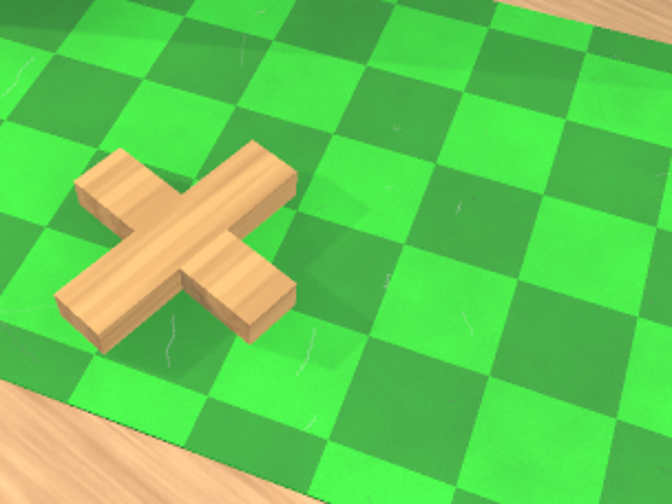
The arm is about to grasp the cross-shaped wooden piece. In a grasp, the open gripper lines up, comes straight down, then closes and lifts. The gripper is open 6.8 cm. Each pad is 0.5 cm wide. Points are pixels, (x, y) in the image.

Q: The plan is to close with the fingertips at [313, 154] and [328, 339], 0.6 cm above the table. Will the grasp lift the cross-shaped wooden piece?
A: No.
